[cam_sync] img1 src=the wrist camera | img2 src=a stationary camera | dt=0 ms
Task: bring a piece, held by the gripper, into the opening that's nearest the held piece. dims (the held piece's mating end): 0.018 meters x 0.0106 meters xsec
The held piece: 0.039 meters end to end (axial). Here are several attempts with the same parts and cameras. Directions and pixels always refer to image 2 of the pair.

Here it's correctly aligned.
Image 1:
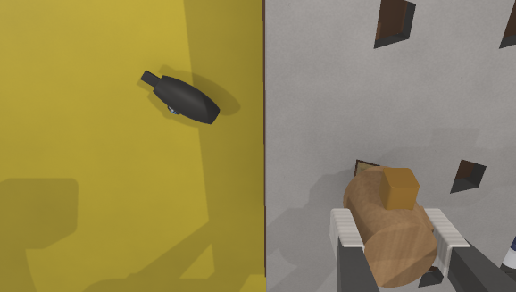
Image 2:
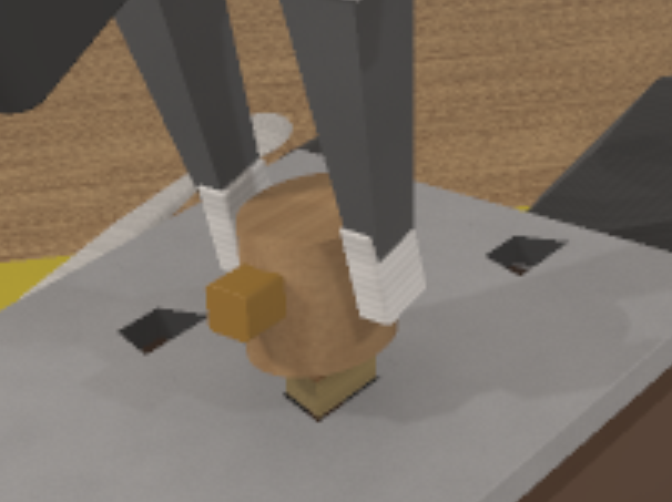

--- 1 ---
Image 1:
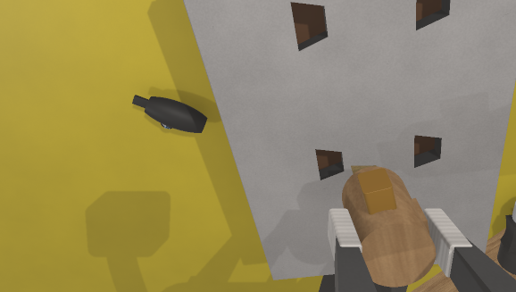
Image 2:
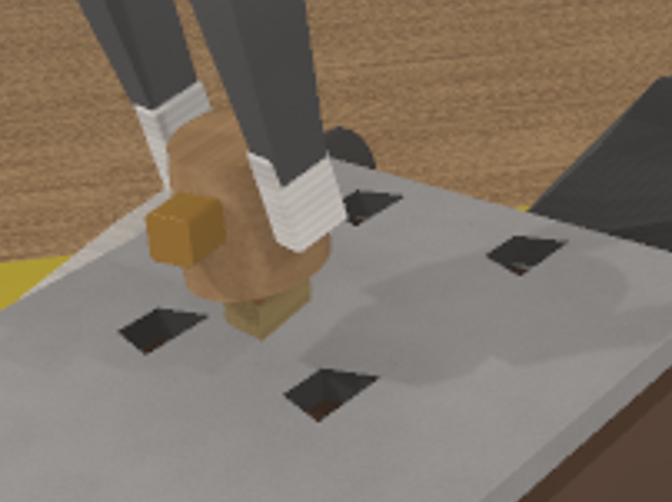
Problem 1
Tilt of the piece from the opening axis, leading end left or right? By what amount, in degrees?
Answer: Right, 2°

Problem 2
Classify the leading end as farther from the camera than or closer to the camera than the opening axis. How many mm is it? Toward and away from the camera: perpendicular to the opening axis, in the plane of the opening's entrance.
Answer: Farther, 9.0 mm

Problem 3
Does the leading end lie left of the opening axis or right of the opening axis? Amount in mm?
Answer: Left, 10.9 mm

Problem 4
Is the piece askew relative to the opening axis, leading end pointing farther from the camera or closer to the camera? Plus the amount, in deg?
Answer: 0°
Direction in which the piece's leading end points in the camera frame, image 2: [0.08, 0.91, 0.41]
